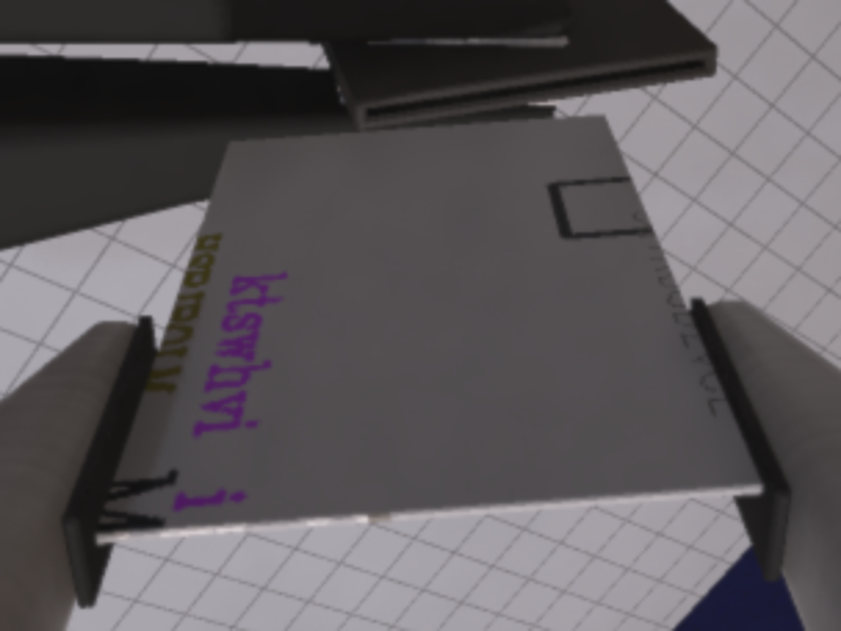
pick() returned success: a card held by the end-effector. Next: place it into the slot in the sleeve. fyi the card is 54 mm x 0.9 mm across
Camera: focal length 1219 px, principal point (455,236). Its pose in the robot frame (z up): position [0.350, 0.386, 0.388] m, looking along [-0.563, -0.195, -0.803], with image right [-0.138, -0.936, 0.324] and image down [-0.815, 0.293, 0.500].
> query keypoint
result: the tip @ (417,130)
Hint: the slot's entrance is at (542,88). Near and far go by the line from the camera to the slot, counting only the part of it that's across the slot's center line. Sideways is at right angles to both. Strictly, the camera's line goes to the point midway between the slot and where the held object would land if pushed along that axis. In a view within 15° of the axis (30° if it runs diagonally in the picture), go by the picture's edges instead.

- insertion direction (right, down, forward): [-0.26, -0.52, 0.81]
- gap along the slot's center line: 7.9 mm
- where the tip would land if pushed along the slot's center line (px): (405,106)
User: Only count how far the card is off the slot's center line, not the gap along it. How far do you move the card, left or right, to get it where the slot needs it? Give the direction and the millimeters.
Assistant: 18.9 mm right
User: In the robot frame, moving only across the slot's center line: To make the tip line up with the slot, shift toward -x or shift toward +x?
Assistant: -x
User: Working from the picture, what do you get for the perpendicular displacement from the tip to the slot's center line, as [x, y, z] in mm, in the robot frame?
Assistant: [-2.8, -21.3, 1.5]
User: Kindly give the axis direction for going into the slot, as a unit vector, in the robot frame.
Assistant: [0.00, -0.07, -1.00]
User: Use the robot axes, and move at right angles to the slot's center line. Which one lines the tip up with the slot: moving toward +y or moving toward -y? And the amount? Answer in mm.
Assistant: 21.3 mm -y
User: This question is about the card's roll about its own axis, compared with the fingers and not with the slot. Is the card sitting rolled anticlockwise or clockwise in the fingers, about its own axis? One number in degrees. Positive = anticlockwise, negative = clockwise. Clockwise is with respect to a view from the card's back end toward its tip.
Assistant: 3
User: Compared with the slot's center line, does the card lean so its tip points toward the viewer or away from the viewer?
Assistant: away
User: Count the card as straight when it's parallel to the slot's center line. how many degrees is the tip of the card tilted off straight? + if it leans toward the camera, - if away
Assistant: -12°
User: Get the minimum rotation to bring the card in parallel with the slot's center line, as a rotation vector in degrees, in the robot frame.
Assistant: [11, -8, 1]
